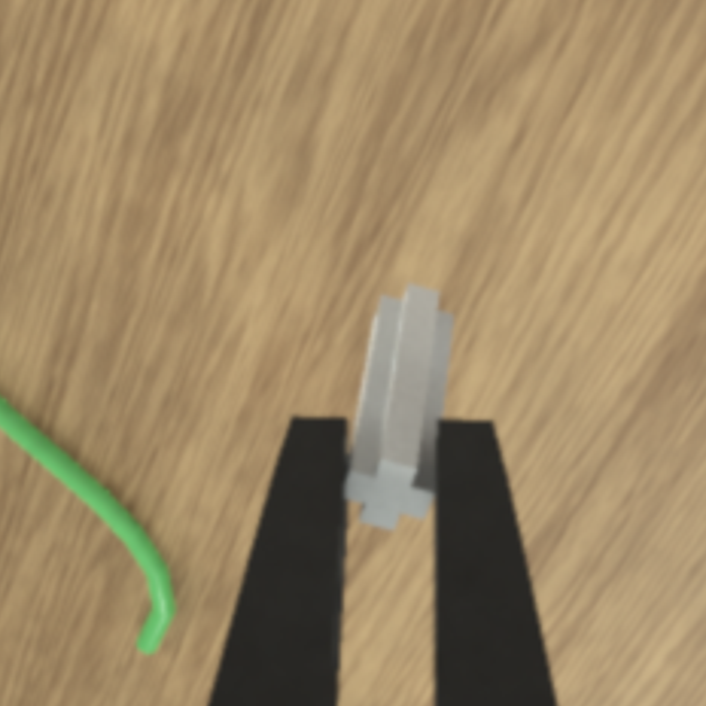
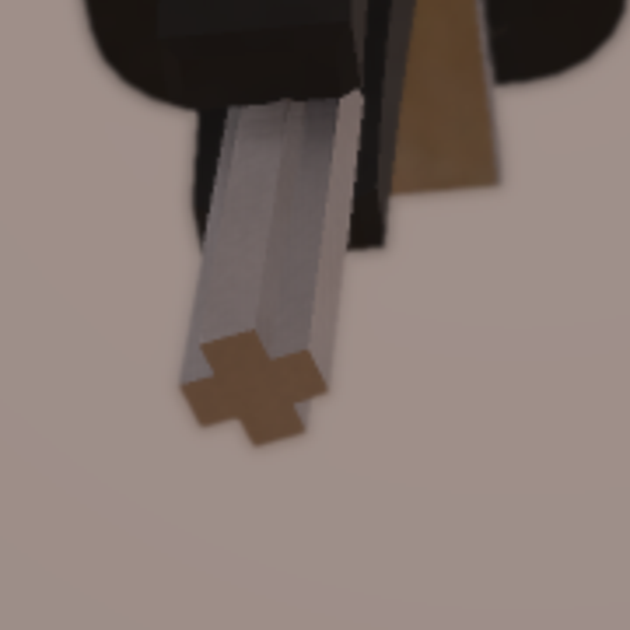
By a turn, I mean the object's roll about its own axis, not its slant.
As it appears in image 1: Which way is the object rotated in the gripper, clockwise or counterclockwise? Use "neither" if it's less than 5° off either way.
Clockwise

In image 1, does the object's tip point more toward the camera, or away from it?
Away

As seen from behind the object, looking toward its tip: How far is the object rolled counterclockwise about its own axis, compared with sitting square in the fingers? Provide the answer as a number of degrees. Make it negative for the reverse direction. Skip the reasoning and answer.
-14.7
